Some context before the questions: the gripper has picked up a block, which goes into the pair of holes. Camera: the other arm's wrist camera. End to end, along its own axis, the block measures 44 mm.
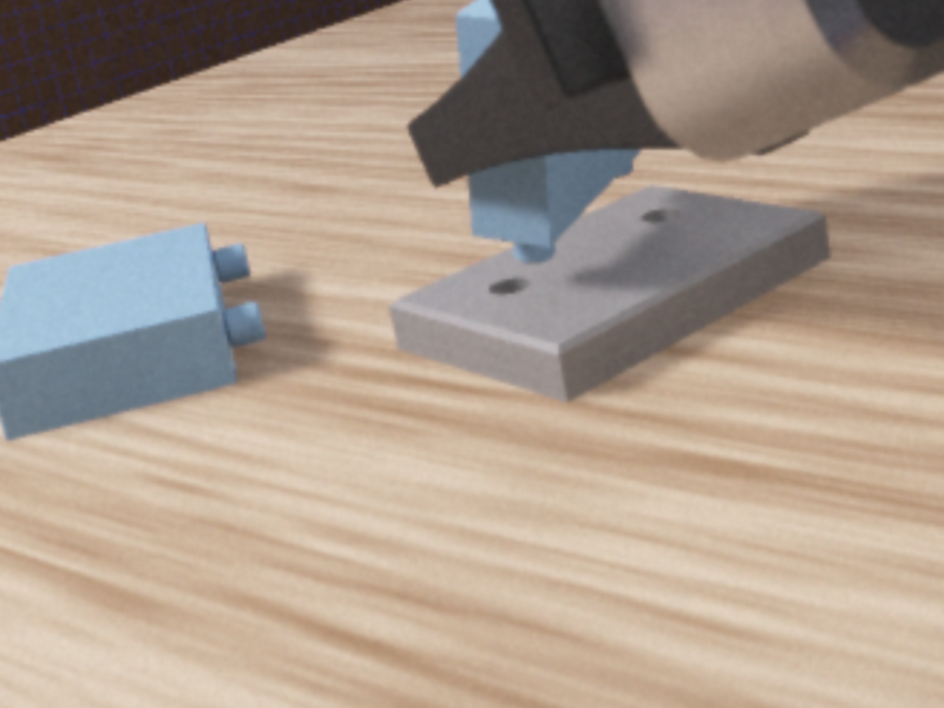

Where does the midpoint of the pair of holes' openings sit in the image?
(588, 249)

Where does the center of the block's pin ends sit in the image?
(577, 211)

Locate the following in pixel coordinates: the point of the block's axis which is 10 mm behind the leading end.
(575, 159)

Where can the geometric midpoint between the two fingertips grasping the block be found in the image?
(553, 106)

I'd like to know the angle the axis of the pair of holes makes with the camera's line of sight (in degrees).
71 degrees

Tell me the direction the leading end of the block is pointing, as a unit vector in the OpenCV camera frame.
[0.03, 0.91, 0.41]

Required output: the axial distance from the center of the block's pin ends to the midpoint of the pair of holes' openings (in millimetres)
6.6 mm

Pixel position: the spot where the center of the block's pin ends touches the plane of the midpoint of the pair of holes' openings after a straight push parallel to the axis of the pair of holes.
(583, 246)

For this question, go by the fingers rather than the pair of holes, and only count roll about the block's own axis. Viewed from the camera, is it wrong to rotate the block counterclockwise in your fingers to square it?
Yes

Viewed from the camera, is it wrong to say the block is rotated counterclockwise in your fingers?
No

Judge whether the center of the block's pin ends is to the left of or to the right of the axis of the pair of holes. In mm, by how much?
left, 0.8 mm

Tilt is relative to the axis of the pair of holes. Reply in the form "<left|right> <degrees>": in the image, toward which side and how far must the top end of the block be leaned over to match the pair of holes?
left 6

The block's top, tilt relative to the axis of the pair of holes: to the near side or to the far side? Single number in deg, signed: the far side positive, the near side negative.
-7

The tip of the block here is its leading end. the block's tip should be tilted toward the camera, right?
yes

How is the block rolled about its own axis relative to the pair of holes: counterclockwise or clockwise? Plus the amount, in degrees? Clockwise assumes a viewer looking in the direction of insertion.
counterclockwise, 24 degrees

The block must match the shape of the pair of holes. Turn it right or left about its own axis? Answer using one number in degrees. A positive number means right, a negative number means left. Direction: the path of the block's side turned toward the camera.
-24

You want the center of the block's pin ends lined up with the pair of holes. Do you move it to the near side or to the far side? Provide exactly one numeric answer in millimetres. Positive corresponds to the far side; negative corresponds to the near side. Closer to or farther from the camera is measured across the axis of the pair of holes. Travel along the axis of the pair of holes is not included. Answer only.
-2.1
